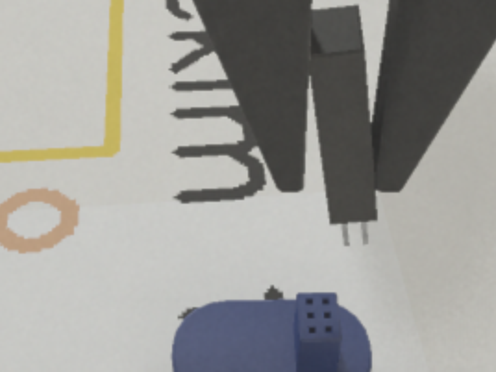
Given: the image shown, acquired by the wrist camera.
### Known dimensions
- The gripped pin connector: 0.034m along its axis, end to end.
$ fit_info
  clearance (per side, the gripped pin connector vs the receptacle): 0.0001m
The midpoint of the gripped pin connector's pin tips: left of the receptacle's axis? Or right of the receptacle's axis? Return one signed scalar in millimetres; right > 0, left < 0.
+3.2

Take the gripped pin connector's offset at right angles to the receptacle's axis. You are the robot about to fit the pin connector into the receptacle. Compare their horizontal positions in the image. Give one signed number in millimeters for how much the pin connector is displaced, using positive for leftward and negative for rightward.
-3.2 mm
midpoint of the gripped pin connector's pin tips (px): [354, 228]
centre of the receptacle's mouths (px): [319, 314]
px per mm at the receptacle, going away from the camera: 5.5
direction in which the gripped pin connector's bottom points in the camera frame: [0.13, 0.72, 0.68]
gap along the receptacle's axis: 21.0 mm
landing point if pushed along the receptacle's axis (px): [339, 317]
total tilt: 10°
